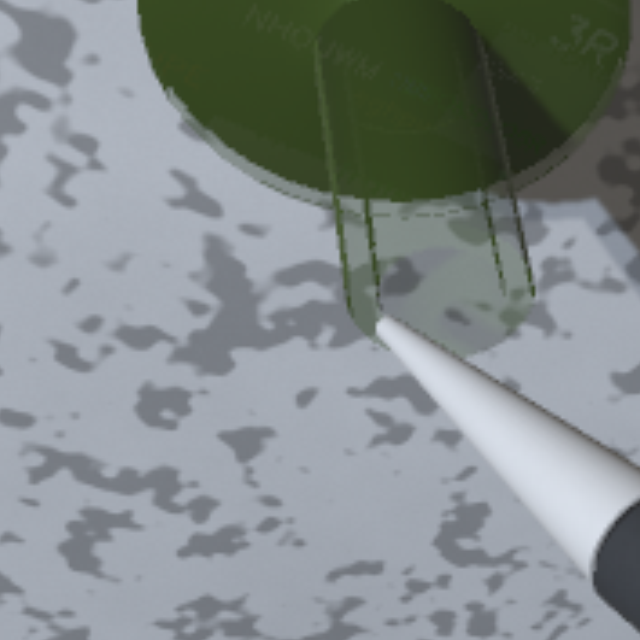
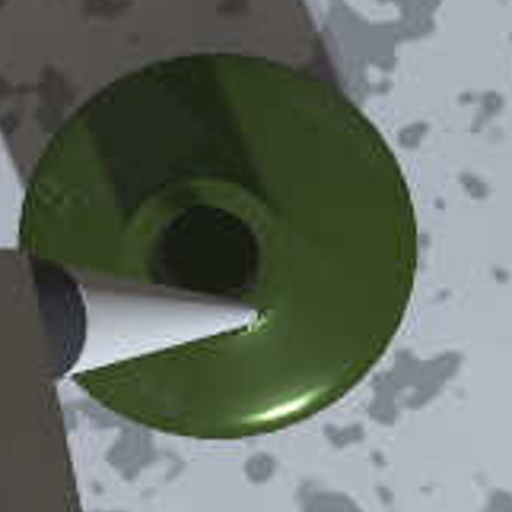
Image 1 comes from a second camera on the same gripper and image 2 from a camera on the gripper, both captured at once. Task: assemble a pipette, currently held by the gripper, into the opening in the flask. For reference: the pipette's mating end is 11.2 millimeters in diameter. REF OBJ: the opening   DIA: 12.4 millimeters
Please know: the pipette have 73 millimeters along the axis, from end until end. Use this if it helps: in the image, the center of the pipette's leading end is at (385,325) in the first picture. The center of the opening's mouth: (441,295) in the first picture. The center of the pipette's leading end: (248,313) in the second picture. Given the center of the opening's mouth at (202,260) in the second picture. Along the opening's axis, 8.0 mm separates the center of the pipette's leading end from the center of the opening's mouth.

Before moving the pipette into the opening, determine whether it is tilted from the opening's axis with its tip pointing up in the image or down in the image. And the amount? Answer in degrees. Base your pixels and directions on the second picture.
Down, 2°
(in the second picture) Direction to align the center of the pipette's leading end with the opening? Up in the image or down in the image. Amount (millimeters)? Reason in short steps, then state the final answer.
Tip at (248,313), opening at (202,260)
Gap along the axis ≈ 8.0 mm
Pushed straight in, it lands at (248,308)
Its miss has a component of 47.3 px down in the image
Scale that way ≈ 8.91 px/mm
Offset = 47.3 / 8.91 = 5.3 mm
Answer: Up, 5.3 mm
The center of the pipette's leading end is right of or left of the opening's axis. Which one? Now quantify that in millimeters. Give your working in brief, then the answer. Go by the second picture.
Tip at (248,313), opening at (202,260)
Gap along the axis ≈ 8.0 mm
Pushed straight in, it lands at (248,308)
Its miss has a component of 46.5 px right
Scale that way ≈ 9.24 px/mm
Offset = 46.5 / 9.24 = 5.0 mm
Answer: Right, 5.0 mm
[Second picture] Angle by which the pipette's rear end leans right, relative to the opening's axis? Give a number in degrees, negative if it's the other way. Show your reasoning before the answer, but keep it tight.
Tip at (248,313)
30 mm back along its center line: (72,319)
If it were straight, that would be at (247,339)
The difference has a component of 177.6 px left
At about 11.15 px/mm, that's 177.6 / 11.15 = 15.9 mm
Its rear end leans asin(15.9 / 30) = 32° that way, so its tip points right
Answer: -32
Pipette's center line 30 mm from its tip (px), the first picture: (601,509)
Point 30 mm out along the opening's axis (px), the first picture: (483,533)
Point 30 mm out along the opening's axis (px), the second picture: (193,274)
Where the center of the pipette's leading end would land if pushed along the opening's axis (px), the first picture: (376,265)
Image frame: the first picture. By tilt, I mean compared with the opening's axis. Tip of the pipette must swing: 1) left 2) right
2
